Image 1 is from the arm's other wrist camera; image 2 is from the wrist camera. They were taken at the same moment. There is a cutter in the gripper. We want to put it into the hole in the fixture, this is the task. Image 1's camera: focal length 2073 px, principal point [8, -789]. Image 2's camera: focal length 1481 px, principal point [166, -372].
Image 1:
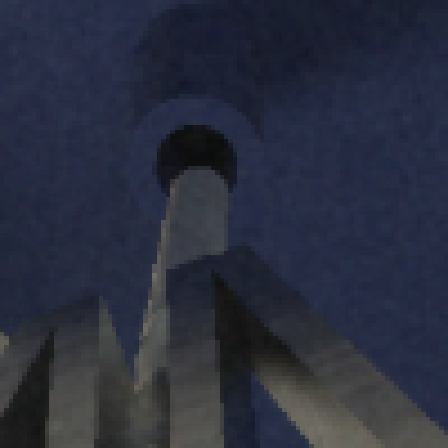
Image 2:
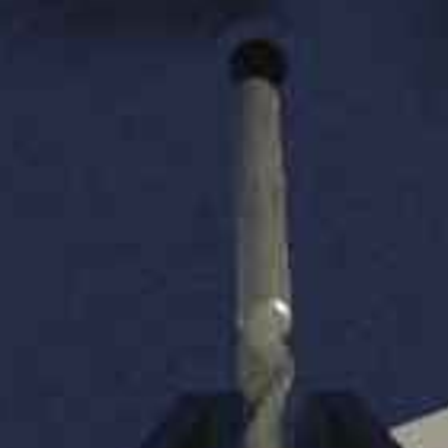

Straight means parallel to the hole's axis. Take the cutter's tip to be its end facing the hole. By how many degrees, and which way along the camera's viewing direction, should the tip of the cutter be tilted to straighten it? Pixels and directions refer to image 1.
7° toward the camera

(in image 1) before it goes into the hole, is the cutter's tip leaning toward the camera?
no

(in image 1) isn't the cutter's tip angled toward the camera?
no

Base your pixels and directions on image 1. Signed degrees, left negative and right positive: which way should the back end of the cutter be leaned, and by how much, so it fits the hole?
+3°
